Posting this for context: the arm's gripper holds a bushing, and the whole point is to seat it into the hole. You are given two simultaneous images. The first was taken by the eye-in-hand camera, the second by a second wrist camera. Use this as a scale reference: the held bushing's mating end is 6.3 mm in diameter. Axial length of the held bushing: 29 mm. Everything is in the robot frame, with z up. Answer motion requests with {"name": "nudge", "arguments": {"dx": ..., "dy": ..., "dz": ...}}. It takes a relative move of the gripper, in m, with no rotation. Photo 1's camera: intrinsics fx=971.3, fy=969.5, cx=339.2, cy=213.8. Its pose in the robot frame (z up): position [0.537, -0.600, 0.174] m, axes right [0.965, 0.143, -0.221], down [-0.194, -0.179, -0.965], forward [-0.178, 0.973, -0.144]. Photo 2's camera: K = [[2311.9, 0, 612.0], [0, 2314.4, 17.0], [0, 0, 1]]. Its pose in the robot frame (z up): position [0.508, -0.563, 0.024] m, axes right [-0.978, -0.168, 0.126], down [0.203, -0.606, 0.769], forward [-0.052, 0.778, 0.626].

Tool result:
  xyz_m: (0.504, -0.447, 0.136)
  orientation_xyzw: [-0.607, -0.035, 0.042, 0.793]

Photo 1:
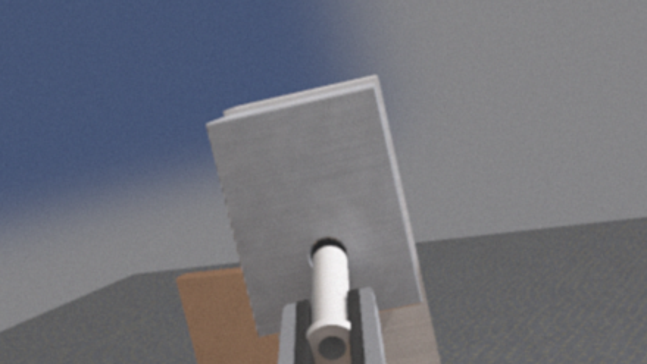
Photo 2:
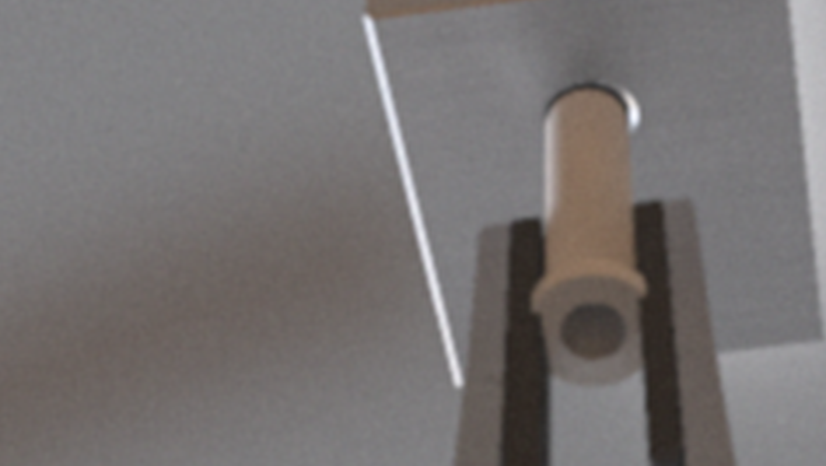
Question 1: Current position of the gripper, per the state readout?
(0.504, -0.447, 0.136)
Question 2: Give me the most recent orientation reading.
[-0.607, -0.035, 0.042, 0.793]
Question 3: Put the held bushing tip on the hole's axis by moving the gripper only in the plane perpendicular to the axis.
{"name": "nudge", "arguments": {"dx": 0.000, "dy": 0.000, "dz": 0.001}}
